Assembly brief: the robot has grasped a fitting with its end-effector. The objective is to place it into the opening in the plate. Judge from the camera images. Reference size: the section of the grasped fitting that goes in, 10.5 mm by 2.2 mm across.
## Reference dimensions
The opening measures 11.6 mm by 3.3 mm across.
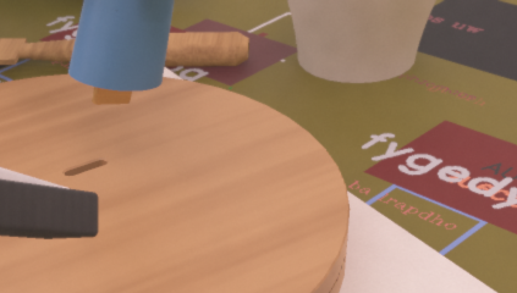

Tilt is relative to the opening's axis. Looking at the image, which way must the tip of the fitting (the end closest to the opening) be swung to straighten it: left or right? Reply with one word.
right

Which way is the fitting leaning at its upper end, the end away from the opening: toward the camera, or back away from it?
Back away from it

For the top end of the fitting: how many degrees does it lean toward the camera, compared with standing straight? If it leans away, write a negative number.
-5°

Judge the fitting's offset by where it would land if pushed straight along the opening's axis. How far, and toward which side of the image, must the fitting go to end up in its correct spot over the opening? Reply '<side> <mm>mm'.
left 8mm

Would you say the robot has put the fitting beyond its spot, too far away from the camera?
Yes

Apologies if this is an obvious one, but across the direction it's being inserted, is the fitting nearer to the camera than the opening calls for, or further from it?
further

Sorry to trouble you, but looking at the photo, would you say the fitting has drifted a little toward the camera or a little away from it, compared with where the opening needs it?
away
